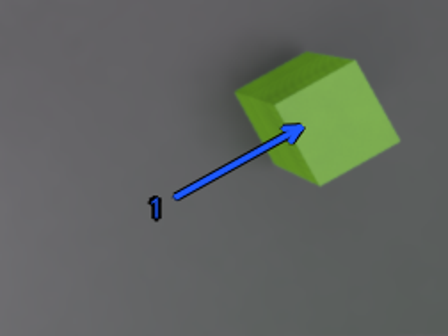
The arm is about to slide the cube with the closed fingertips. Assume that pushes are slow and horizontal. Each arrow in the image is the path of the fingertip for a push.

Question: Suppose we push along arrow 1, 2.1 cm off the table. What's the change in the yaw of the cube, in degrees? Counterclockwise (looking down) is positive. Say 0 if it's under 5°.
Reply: 0
